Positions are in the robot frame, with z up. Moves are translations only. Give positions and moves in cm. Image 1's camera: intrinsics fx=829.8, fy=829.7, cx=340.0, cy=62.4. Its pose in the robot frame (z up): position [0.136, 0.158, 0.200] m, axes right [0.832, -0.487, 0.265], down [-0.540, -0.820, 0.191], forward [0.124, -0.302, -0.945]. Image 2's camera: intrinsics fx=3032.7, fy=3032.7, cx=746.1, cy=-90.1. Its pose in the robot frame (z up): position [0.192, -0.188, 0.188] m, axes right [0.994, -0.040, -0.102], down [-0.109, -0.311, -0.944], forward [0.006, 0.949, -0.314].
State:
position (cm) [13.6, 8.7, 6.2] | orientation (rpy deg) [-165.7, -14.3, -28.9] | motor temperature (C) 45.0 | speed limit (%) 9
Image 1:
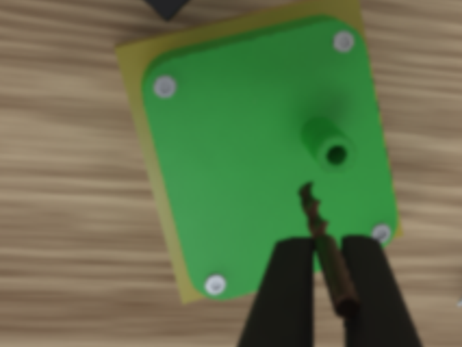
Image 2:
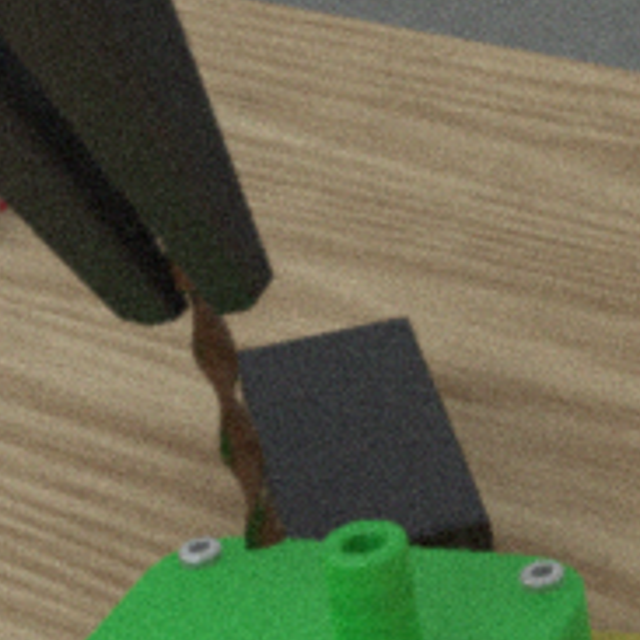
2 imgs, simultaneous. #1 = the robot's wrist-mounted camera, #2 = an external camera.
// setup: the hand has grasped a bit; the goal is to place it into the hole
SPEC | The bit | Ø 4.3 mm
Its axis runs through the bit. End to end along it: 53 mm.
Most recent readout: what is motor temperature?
45.0 C
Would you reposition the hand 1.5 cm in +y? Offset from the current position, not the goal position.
[0.0, 1.5, 0.0]
